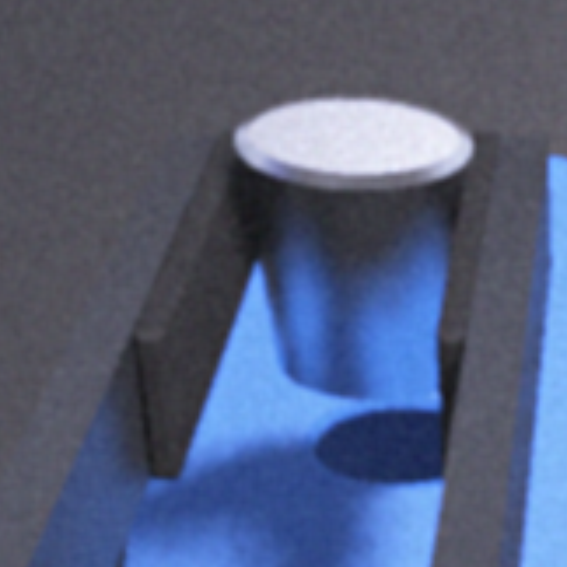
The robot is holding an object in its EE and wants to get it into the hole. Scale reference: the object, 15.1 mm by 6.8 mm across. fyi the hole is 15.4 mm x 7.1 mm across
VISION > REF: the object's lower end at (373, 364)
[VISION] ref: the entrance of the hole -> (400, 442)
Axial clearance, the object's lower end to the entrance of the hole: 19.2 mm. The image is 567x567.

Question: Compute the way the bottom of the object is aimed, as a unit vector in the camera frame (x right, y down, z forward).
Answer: [-0.08, 0.45, 0.89]

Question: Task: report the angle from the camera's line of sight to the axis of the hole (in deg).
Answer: 22

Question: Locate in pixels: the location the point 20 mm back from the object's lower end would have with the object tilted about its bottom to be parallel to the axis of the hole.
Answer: (340, 255)

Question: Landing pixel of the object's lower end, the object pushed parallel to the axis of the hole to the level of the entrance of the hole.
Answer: (399, 450)

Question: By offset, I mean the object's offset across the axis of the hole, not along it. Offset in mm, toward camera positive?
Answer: 1 mm

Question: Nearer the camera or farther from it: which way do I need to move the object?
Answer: Farther from it.

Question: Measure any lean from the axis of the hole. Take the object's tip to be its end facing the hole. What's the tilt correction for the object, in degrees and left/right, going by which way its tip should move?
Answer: 5° right

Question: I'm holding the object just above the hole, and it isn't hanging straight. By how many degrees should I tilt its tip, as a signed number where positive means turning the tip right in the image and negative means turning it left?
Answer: 5°

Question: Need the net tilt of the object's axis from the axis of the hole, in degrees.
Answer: 5
